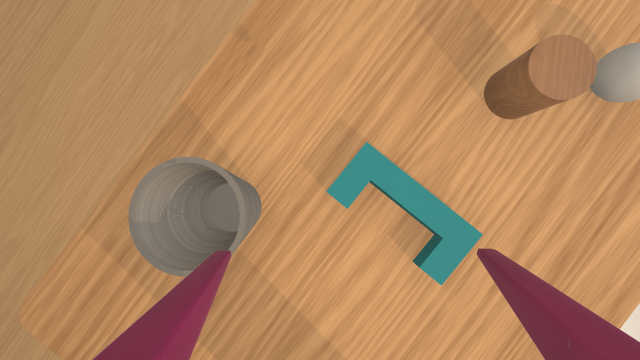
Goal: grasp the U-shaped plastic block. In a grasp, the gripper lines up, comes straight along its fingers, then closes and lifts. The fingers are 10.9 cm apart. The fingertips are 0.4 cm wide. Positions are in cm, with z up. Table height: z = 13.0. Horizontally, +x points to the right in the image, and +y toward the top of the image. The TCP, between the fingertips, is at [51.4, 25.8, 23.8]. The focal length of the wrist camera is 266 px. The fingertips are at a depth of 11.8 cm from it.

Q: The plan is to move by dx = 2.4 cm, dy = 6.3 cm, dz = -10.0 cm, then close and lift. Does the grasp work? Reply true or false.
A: false

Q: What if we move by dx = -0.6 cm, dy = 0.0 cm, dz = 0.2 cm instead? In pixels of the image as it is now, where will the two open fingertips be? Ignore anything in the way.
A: [217, 254] and [466, 252]

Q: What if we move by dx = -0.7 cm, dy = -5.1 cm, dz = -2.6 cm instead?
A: [234, 335] and [437, 336]

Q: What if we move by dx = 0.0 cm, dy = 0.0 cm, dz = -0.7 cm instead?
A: [236, 249] and [468, 247]

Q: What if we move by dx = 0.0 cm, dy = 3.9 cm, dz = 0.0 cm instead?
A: [231, 166] and [475, 162]

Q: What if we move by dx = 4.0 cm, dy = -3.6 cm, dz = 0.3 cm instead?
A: [320, 340] and [581, 341]

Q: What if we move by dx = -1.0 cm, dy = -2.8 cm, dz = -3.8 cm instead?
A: [238, 284] and [424, 284]

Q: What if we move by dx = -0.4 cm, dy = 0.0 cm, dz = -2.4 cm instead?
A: [239, 242] and [443, 240]
